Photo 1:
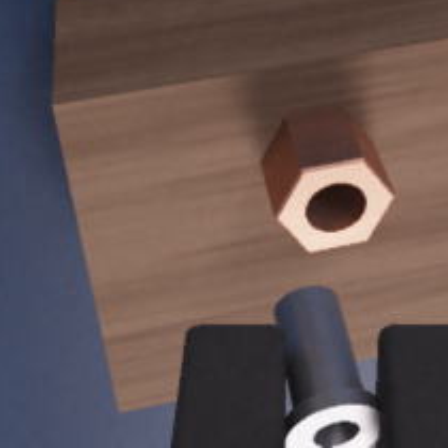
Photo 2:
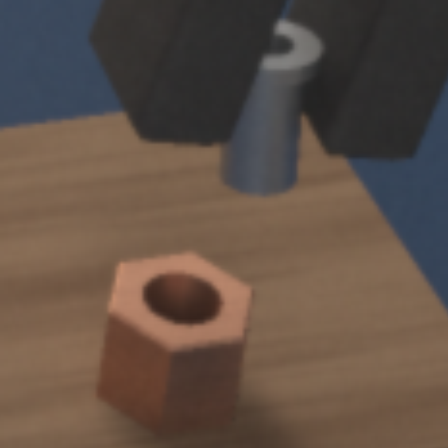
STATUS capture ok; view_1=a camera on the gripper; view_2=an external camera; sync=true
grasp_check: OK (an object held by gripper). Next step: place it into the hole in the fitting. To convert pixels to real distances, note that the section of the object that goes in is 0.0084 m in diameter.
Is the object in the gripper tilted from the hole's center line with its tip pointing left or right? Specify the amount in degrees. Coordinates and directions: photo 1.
Right, 2°

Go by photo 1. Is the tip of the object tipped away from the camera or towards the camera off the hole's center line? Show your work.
If it were straight, the object would be seen about 48° from end-on
It's seen about 57° from end-on
Its back end leans 57 - 48 = 9° away from the camera, so its tip points towards the camera
Final answer: Towards

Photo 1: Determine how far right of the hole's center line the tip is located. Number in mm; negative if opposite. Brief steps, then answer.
Tip at (306, 307), hole at (336, 207)
Gap along the axis ≈ 14.5 mm
Pushed straight in, it lands at (284, 225)
Its miss has a component of 54.6 px left
Scale that way ≈ 7.32 px/mm
Offset = 54.6 / 7.32 = 7.5 mm
Final answer: -7.5
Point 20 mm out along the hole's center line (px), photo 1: (375, 321)
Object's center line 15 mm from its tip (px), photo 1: (334, 424)
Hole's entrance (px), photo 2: (182, 298)
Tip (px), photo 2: (257, 176)
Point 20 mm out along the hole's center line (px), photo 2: (206, 152)
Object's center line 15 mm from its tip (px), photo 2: (268, 52)
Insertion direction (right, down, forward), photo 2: [-0.06, 0.87, 0.50]
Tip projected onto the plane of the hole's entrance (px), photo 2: (239, 281)

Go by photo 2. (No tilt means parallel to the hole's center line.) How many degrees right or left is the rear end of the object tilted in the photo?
4° left.

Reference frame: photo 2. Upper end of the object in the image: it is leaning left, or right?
left

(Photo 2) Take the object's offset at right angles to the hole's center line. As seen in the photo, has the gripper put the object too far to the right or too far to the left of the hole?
It has put it too far to the right.

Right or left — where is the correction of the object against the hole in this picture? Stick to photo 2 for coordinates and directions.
Left

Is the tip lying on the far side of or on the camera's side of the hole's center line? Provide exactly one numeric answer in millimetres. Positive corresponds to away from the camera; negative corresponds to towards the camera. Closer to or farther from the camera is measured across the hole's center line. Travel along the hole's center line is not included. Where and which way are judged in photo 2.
4.8

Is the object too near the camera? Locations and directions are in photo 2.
No
